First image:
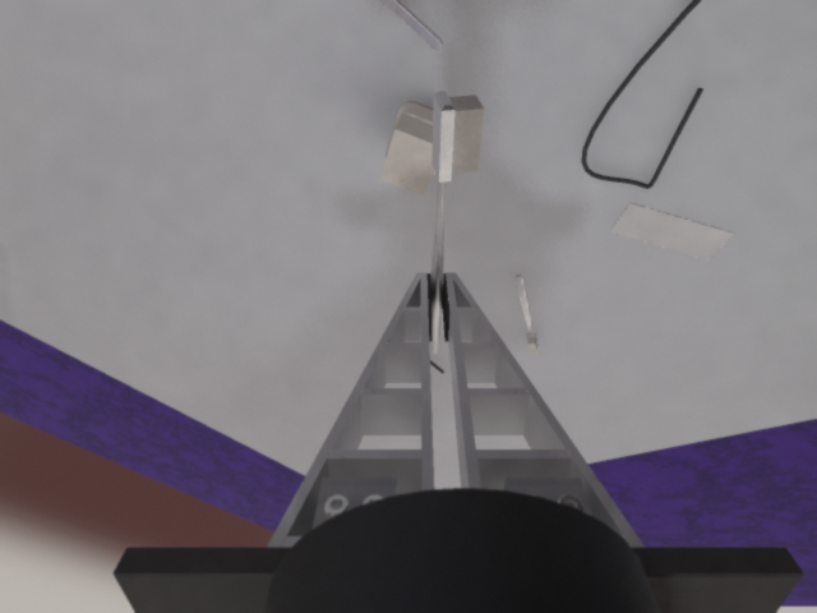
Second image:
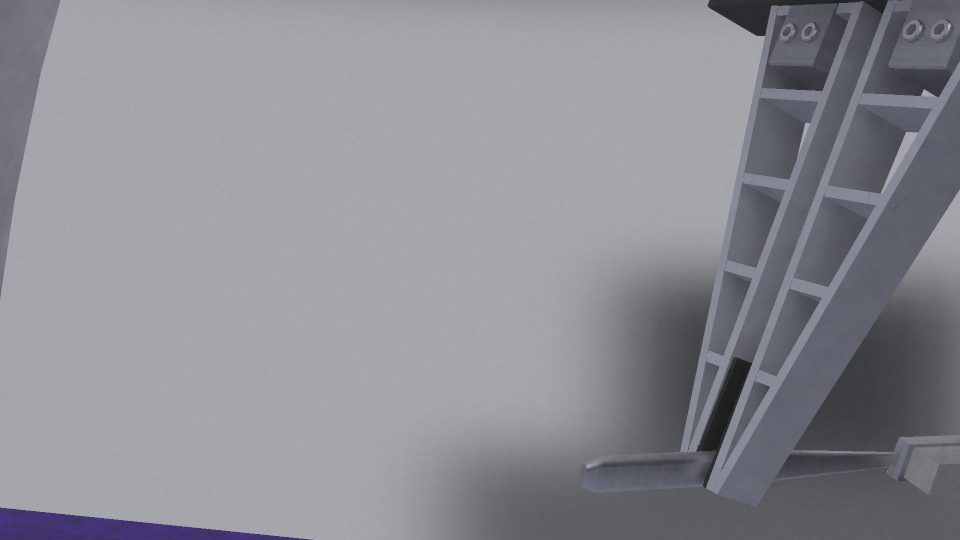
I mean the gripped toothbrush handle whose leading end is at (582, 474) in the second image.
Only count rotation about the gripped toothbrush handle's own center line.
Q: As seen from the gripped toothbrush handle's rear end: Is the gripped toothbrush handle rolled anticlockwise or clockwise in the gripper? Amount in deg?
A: 11° anticlockwise

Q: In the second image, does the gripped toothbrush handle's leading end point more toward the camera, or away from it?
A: toward

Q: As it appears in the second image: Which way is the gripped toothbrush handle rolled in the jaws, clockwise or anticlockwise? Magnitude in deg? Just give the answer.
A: 11° clockwise

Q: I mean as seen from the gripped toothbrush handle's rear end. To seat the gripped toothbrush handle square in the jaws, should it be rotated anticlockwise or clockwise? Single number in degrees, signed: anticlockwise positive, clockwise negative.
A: -11

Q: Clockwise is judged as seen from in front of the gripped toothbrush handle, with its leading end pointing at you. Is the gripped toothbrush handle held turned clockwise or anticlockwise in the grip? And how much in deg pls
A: 11° clockwise
